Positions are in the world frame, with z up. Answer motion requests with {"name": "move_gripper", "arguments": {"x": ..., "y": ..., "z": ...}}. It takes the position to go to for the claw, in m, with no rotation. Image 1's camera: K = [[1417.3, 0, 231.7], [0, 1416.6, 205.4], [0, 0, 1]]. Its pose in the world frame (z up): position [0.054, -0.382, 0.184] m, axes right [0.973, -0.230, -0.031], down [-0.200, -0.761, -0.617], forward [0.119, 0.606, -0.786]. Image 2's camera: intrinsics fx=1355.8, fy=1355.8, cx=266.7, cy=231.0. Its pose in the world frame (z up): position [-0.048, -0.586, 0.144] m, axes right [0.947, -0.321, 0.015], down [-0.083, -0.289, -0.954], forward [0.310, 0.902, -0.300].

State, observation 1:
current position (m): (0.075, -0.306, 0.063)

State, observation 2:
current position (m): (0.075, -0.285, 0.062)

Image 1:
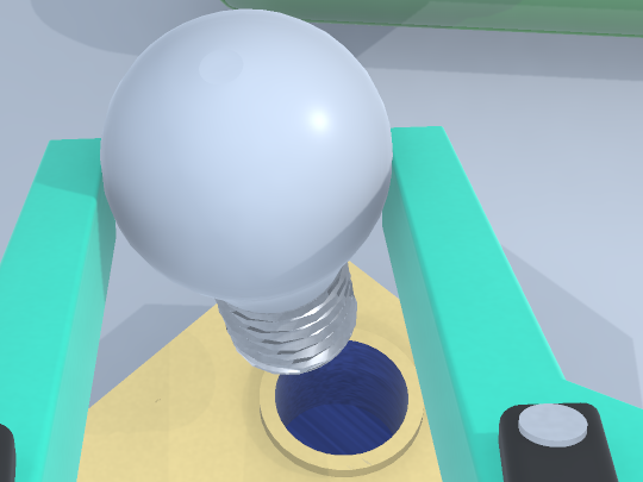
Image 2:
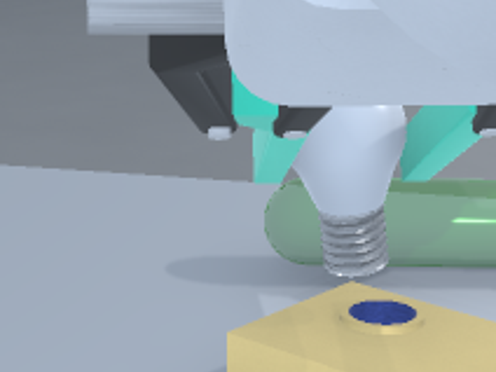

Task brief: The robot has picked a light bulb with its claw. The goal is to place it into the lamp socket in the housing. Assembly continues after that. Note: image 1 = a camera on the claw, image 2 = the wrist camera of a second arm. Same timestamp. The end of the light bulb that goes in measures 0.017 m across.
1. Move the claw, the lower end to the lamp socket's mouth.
{"name": "move_gripper", "arguments": {"x": 0.080, "y": -0.291, "z": 0.051}}
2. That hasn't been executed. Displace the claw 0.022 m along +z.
{"name": "move_gripper", "arguments": {"x": 0.075, "y": -0.285, "z": 0.084}}
